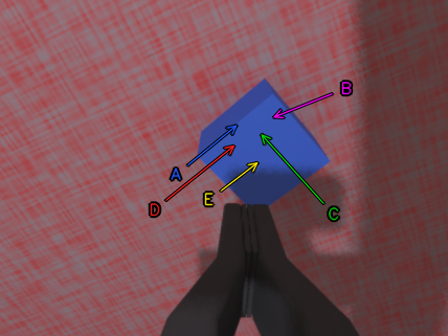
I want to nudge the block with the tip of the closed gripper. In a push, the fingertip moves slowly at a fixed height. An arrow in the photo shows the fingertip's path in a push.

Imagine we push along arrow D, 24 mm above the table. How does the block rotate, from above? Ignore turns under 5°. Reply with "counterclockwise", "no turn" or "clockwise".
clockwise
